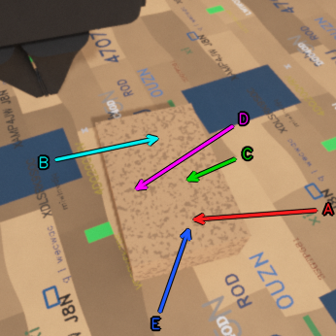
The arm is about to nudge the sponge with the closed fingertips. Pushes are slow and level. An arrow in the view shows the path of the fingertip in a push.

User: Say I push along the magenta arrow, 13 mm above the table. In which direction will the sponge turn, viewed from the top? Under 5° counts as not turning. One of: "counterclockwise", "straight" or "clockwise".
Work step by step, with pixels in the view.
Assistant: The push goes from (232, 126) to (137, 188).
In the view, it goes mostly left.
The center of mass is at (164, 186).
The push's line passes above the center of mass.
Pushing left, above the center of mass, turns it counterclockwise.
Answer: counterclockwise
